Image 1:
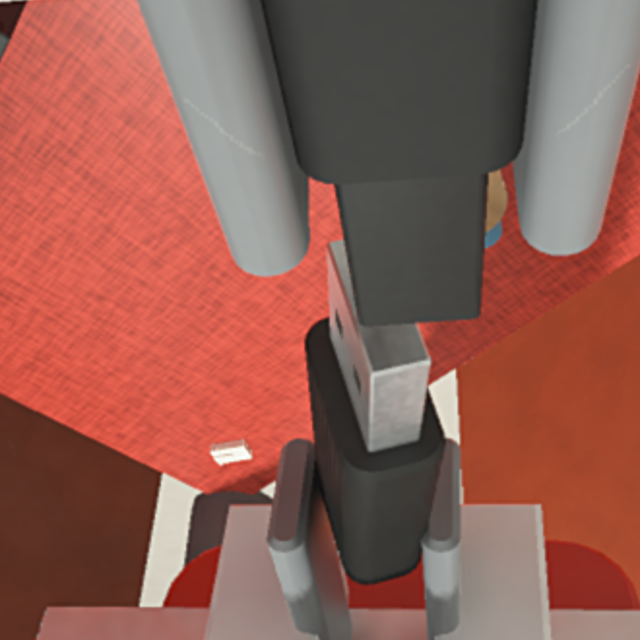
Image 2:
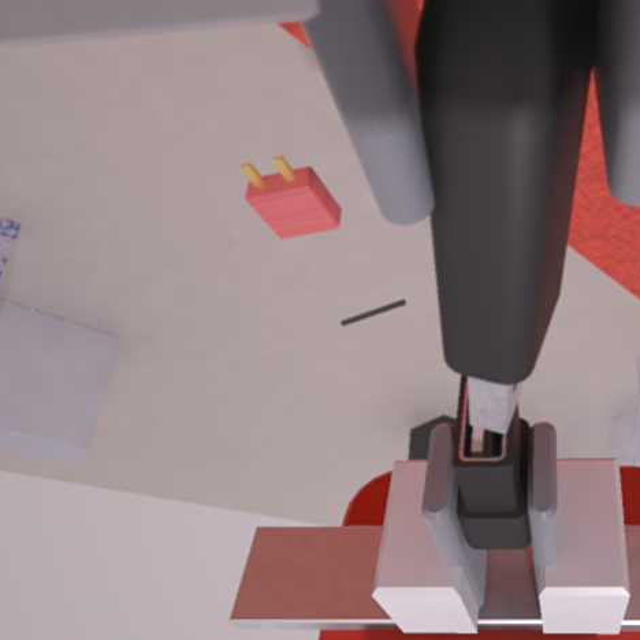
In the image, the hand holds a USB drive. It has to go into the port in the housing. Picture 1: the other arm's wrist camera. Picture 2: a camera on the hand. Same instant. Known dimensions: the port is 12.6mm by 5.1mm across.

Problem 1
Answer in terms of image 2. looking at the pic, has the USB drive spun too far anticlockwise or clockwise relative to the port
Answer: clockwise

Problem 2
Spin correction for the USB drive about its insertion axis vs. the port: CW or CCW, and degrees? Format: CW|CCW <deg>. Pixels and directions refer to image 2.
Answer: CCW 15

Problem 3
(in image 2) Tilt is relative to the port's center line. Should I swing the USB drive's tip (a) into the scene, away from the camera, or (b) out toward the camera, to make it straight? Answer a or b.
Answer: b

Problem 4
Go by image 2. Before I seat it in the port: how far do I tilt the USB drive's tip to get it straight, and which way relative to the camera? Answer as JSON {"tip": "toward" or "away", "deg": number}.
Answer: {"tip": "toward", "deg": 2}

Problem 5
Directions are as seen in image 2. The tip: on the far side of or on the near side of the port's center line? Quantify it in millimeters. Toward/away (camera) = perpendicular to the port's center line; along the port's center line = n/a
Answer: Near side, 1.3 mm

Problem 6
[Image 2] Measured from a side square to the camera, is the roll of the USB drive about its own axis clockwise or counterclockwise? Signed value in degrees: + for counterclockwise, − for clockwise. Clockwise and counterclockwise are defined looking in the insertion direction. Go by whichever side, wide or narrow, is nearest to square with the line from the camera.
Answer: -15

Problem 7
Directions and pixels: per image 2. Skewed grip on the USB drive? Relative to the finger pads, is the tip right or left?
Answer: Left

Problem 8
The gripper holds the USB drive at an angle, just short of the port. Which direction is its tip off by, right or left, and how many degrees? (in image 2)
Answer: Left, 6 degrees

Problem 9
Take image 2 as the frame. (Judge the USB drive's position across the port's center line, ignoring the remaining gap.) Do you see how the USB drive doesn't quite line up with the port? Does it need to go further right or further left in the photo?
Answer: It needs to go further left.

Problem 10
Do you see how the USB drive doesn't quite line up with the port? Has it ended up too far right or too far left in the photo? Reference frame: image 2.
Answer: It's ended up too far right.

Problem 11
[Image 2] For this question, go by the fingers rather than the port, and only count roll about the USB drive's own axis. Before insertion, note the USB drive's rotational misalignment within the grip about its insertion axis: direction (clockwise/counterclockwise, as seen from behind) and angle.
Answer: Clockwise, 18°

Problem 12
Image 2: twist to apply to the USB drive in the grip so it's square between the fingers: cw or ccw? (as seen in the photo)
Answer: ccw
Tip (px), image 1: (377, 299)
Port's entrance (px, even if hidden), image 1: (413, 223)
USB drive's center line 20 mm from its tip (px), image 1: (372, 431)
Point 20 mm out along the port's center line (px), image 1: (423, 383)
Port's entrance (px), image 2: (484, 417)
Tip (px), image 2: (502, 391)
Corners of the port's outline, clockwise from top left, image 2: (469, 380), (505, 379), (502, 457), (462, 458)
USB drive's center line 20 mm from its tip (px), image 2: (506, 264)
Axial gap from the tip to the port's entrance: 6.6 mm
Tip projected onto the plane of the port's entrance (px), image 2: (506, 421)
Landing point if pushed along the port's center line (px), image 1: (369, 236)
